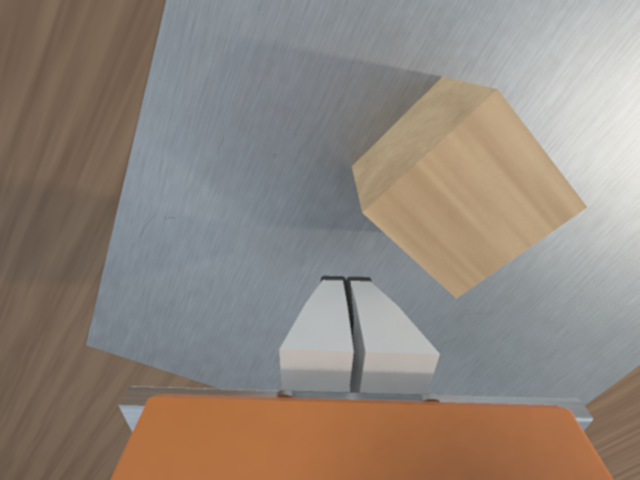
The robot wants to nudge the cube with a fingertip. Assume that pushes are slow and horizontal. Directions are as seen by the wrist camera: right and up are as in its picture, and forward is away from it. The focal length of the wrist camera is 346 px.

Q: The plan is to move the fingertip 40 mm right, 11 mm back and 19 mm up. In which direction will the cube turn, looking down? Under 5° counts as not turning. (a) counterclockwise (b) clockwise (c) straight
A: a

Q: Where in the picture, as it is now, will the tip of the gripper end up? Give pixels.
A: [464, 241]

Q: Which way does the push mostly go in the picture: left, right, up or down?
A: right
